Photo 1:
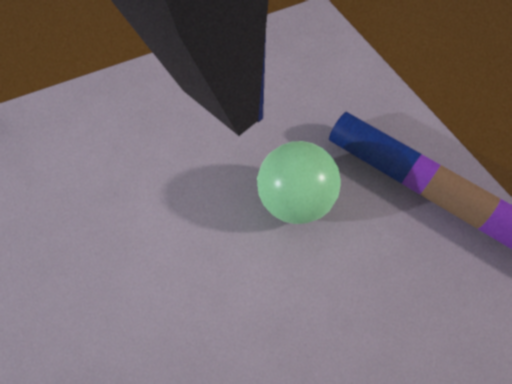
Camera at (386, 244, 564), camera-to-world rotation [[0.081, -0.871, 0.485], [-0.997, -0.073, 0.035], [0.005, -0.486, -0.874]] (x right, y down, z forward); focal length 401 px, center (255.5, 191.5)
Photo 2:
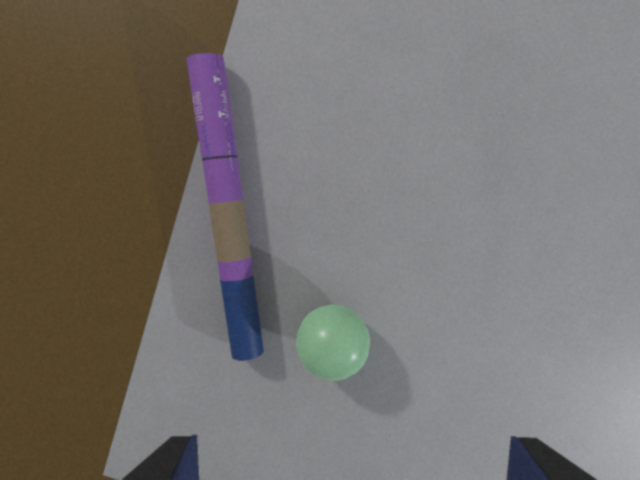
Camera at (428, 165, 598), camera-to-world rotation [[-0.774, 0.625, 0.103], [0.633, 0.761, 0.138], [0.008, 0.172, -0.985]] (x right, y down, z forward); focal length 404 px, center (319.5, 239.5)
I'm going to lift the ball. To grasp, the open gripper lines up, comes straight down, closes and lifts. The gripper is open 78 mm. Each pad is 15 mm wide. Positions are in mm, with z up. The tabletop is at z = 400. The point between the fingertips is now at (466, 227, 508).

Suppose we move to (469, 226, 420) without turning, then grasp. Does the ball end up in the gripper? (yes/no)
yes

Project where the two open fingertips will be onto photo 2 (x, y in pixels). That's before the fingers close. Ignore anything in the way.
(247, 329) and (414, 330)
